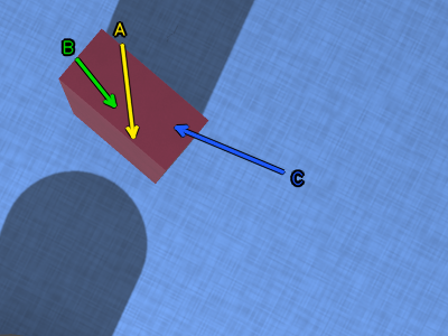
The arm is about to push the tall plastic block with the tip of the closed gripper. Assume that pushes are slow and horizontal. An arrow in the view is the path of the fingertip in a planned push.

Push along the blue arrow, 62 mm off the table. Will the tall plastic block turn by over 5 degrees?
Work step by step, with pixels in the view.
The push goes from (282, 172) to (176, 127).
In the view, it goes mostly left.
The center of mass is at (132, 116). Projected to the push's height, it's at (132, 110).
The push's line passes through the center of mass.
Pushing left, through the center of mass, slides it with almost no turn.
Answer: No
